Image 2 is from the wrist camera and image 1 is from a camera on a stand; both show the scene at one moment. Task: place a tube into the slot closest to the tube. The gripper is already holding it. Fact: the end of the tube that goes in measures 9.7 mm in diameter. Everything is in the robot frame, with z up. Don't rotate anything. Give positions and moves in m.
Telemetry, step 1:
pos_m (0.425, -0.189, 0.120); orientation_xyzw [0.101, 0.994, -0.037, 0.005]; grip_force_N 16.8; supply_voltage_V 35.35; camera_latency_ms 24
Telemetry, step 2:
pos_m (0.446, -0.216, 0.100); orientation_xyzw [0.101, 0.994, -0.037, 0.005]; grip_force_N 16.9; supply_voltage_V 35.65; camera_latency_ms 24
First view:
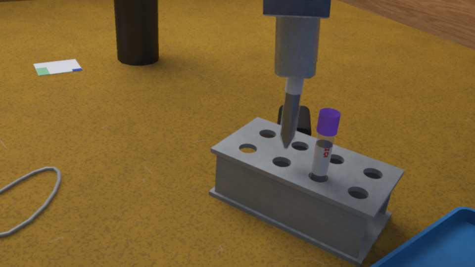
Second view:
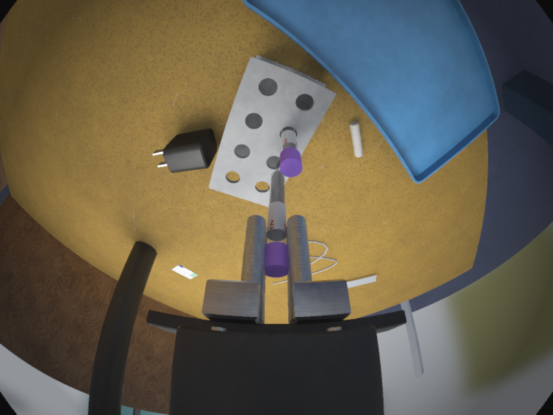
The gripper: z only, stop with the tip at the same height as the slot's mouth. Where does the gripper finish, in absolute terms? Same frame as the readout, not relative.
(0.446, -0.216, 0.088)
